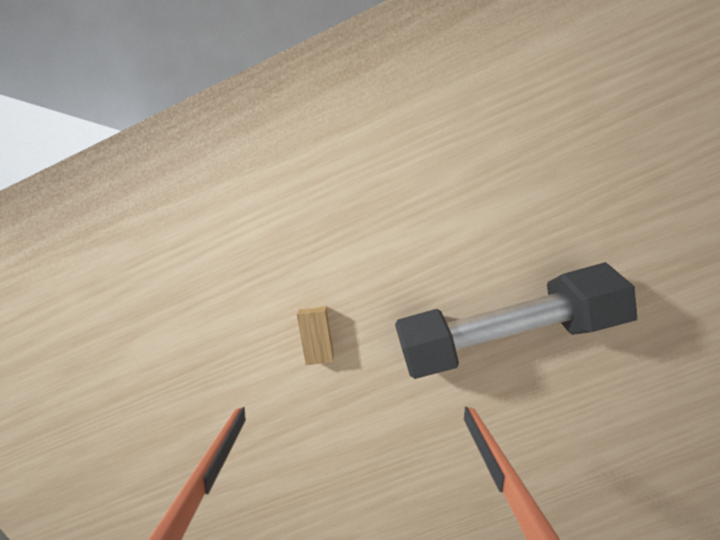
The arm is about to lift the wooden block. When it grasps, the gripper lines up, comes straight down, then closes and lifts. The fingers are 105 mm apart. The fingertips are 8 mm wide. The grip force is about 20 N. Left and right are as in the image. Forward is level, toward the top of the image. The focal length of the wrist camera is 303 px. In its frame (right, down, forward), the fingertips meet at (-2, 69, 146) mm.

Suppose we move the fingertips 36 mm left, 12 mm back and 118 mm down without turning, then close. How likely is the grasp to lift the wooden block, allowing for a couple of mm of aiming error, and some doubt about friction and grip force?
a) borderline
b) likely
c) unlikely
c

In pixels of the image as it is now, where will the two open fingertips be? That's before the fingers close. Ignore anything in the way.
(253, 333) and (374, 333)

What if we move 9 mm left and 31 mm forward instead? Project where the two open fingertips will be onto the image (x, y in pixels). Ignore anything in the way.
(219, 353) and (448, 353)

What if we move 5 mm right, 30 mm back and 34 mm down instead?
(277, 417) and (448, 417)

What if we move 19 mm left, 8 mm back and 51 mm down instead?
(244, 371) and (406, 370)

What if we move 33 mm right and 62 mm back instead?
(319, 515) and (517, 513)
